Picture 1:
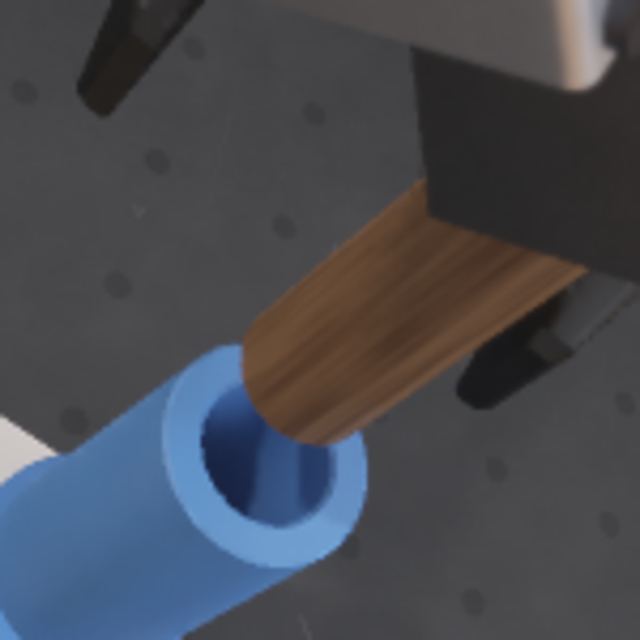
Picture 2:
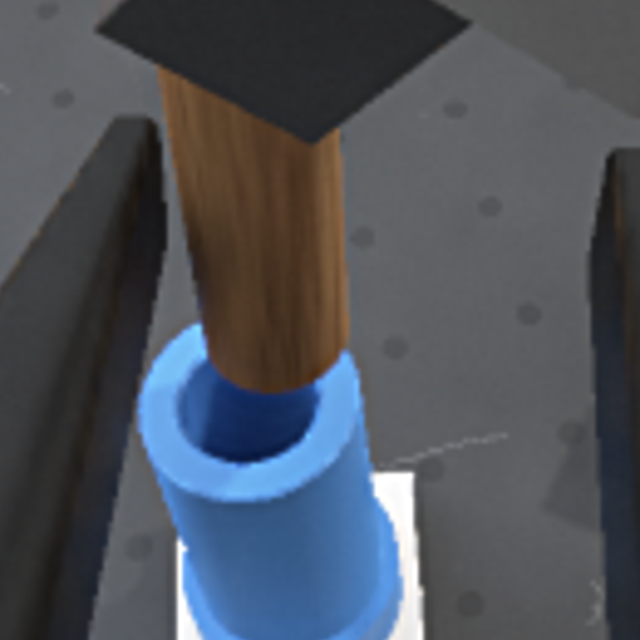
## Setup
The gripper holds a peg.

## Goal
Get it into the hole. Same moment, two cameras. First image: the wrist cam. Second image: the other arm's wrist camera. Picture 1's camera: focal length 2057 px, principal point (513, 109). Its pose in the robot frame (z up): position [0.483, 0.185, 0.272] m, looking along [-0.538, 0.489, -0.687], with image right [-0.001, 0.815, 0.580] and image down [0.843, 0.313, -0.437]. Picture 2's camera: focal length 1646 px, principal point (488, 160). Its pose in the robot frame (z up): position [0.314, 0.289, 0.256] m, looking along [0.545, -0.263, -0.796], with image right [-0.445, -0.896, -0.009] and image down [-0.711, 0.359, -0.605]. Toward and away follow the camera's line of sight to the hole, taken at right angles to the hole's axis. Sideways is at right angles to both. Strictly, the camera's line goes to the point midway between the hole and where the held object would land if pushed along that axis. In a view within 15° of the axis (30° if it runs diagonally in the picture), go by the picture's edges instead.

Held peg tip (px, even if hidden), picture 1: (301, 378)
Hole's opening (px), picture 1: (269, 451)
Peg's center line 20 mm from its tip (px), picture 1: (405, 298)
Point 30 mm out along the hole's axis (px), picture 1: (437, 342)
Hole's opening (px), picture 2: (249, 399)
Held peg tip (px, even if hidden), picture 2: (277, 339)
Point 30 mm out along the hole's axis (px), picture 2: (208, 237)
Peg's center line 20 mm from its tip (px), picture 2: (264, 217)
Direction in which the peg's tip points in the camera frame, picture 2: [-0.04, 0.63, 0.77]
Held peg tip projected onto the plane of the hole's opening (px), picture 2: (290, 400)
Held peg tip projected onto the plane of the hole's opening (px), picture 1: (237, 422)
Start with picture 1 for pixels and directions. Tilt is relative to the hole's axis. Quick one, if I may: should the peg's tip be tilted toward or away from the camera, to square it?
Toward
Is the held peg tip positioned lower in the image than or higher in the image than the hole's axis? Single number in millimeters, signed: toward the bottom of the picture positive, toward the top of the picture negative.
-4
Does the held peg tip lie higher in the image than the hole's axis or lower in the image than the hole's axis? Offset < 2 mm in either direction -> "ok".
Higher
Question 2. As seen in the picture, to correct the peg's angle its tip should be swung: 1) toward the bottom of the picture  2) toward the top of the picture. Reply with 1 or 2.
2
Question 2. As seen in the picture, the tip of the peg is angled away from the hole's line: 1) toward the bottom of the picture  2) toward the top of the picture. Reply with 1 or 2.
1
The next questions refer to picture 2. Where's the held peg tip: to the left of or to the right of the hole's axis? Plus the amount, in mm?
4 mm right
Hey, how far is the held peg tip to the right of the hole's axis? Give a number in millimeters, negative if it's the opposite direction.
4
